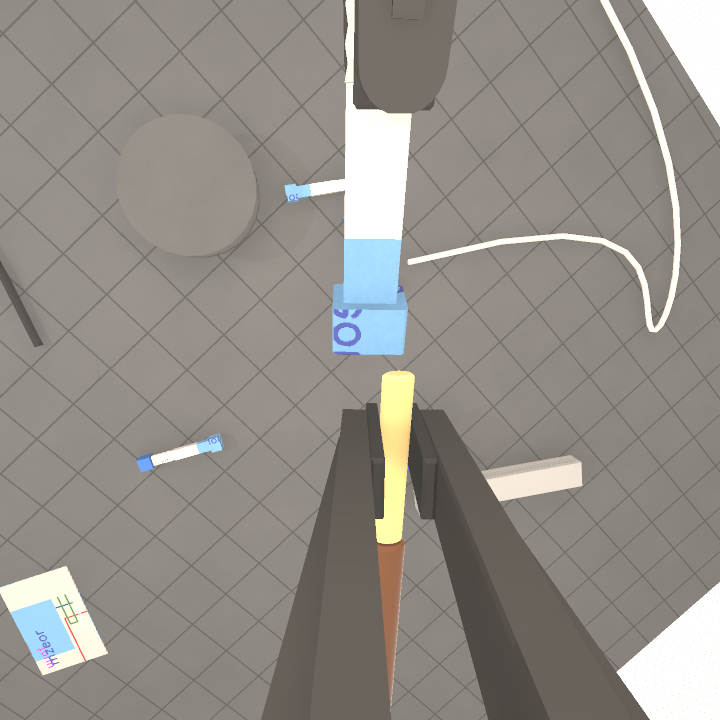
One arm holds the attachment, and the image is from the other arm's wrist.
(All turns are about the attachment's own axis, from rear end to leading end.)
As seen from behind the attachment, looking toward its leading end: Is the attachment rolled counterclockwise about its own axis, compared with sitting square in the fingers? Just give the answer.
No
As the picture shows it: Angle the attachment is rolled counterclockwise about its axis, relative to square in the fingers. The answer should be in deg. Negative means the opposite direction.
-4.0
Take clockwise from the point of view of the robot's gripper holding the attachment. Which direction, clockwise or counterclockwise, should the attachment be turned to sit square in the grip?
Counterclockwise
